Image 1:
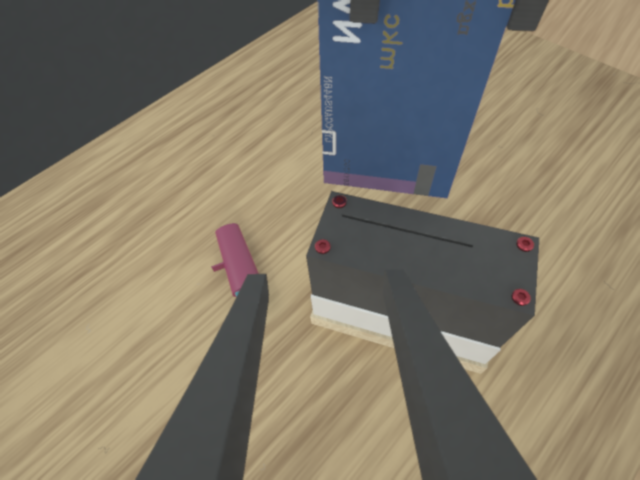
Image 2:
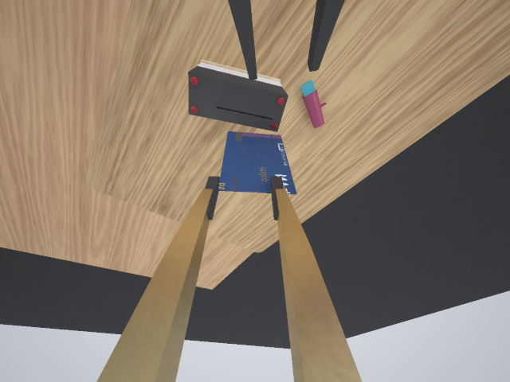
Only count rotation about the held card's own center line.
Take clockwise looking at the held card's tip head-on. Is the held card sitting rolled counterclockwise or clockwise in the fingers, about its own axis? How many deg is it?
Counterclockwise, 5°
